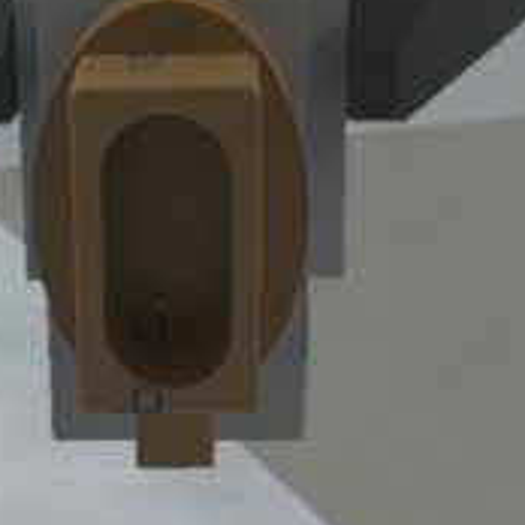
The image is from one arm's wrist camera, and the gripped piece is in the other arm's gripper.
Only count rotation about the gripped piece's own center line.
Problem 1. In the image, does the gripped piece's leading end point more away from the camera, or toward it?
Toward
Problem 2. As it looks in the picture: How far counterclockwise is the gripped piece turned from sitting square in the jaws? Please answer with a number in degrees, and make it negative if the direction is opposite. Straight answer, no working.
+0.2
